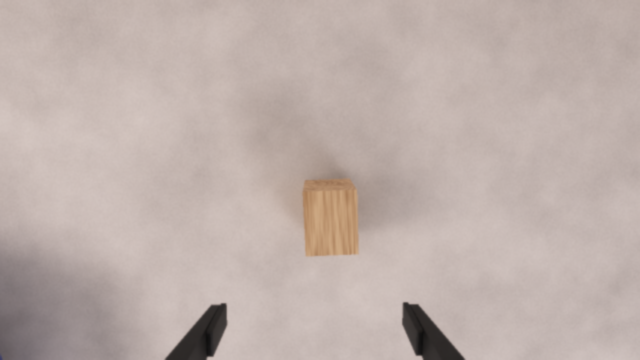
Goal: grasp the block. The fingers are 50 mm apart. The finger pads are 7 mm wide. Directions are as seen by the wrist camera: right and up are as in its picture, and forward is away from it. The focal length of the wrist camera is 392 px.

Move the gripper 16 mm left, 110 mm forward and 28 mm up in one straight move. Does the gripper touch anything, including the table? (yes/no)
yes
